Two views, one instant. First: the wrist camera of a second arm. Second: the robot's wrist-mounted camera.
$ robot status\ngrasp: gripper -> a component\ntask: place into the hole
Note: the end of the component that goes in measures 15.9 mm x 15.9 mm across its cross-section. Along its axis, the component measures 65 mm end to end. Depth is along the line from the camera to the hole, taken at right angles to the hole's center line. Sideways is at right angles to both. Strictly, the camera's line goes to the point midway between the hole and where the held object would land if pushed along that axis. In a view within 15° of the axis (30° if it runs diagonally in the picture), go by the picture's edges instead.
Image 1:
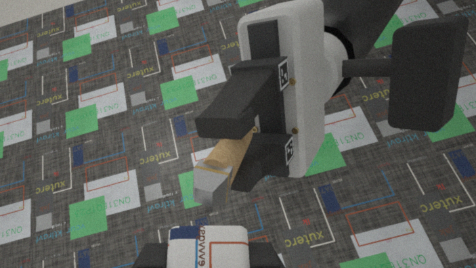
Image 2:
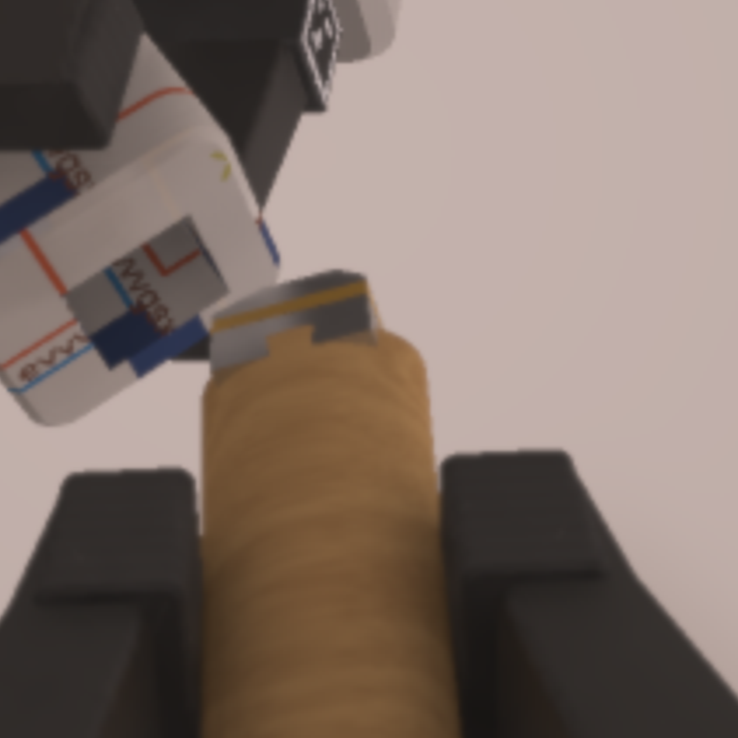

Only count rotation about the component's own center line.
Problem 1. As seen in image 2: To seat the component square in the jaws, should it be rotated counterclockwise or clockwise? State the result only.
clockwise
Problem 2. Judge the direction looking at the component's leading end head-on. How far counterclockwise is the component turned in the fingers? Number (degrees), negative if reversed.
-14.7
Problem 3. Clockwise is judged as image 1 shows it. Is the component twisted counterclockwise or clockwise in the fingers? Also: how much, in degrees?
clockwise, 14.7 deg
